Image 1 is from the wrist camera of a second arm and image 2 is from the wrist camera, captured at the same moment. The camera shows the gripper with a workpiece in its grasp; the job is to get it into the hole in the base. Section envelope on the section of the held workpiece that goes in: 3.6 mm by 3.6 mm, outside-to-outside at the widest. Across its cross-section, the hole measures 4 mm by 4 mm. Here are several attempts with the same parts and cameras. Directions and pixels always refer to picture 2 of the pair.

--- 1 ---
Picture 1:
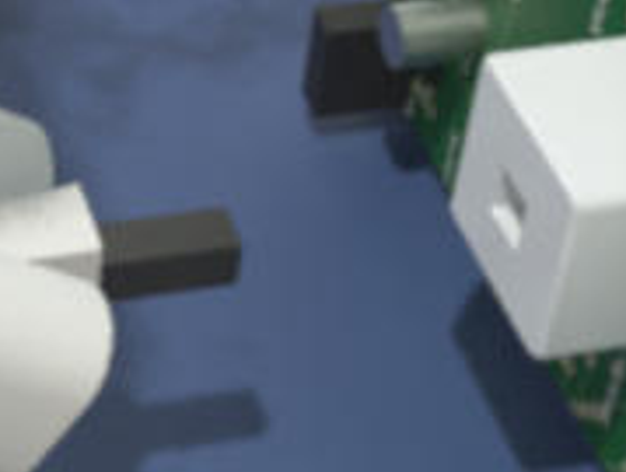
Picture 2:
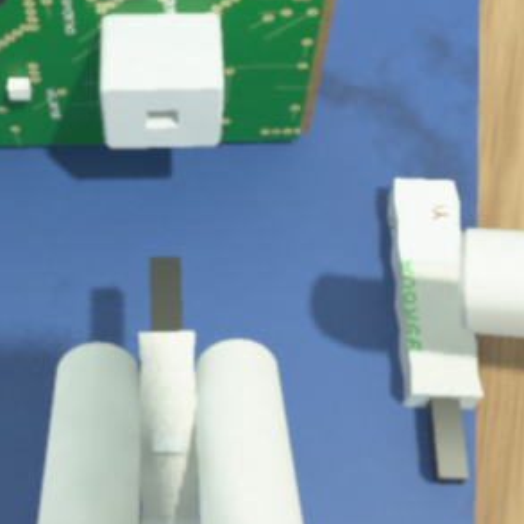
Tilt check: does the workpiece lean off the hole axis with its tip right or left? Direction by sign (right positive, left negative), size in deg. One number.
0

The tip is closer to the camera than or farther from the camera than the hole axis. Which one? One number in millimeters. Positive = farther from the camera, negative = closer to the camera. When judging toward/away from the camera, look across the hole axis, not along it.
0

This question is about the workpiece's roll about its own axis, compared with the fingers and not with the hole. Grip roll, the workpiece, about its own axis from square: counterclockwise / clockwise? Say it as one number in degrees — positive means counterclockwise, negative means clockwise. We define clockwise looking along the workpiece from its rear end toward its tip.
0

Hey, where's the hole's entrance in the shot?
(162, 119)

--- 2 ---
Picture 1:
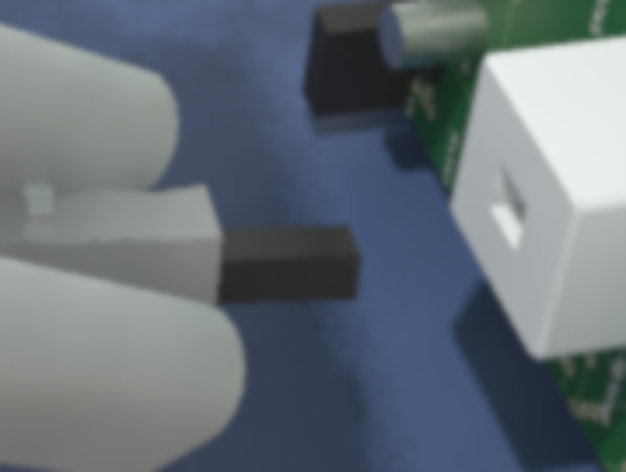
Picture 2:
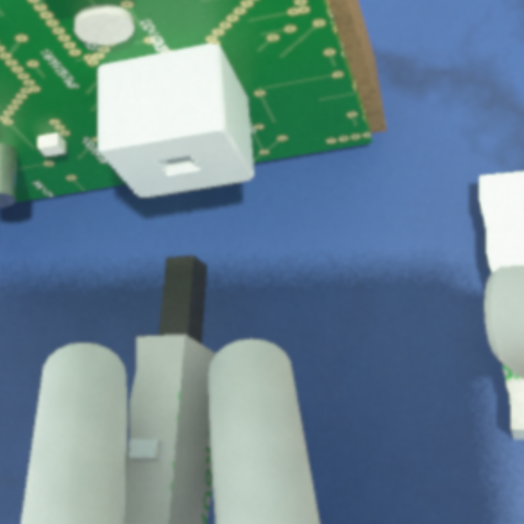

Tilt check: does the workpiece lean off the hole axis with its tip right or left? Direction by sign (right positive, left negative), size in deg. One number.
+7

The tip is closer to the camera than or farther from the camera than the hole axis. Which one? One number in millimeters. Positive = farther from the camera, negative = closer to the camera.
+4

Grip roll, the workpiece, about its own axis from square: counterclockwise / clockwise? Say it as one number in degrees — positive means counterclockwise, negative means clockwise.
+27

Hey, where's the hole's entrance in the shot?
(178, 165)
